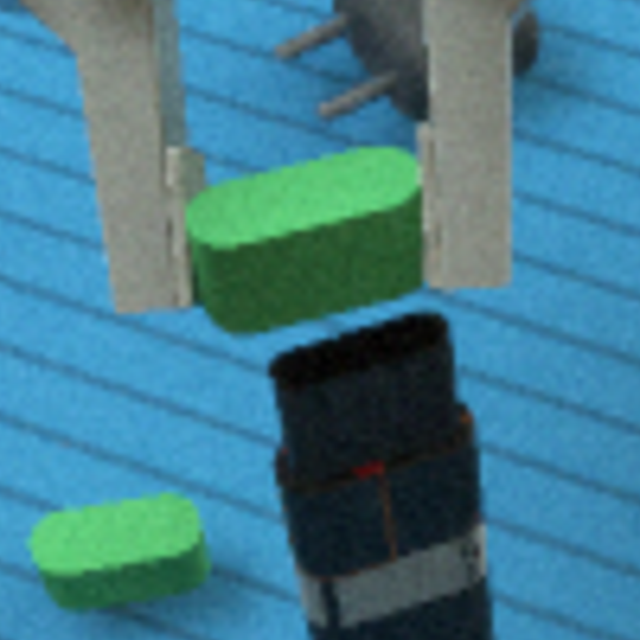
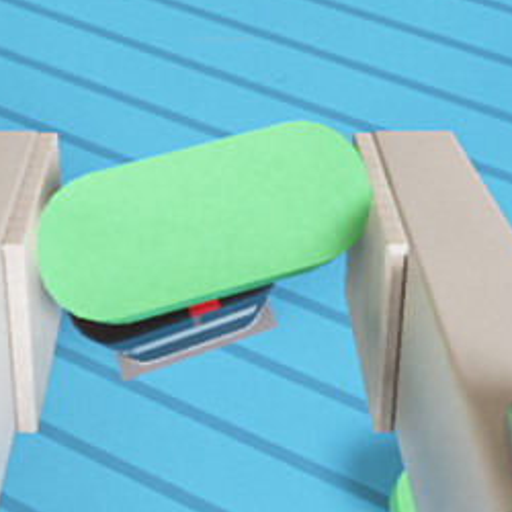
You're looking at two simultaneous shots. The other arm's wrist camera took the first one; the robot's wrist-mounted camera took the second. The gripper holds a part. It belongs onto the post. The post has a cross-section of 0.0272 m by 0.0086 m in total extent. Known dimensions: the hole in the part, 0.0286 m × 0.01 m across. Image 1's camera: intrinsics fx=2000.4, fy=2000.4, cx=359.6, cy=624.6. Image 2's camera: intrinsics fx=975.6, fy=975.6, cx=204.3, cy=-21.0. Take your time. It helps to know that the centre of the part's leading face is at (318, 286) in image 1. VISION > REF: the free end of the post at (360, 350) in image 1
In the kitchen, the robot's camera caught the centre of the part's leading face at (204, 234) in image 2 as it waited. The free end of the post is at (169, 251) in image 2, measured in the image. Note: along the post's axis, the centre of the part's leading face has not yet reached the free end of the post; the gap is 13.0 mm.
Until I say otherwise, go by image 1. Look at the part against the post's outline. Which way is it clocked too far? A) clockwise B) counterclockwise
A
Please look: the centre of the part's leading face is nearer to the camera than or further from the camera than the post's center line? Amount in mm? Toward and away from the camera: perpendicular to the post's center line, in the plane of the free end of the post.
Further, 0.5 mm
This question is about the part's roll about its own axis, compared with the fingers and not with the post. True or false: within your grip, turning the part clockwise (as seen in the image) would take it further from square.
False
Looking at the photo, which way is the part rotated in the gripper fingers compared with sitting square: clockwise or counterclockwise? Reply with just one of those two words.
counterclockwise
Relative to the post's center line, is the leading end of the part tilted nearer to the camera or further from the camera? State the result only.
Nearer
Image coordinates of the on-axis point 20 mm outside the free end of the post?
(345, 247)
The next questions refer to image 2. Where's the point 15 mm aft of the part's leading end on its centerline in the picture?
(204, 218)
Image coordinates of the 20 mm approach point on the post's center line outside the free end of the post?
(161, 225)
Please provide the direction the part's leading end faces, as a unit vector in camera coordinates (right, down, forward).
[0.00, 0.35, 0.94]
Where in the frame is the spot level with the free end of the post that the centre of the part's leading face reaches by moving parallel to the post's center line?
(205, 251)
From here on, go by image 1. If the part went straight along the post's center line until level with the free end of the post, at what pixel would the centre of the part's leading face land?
(329, 352)
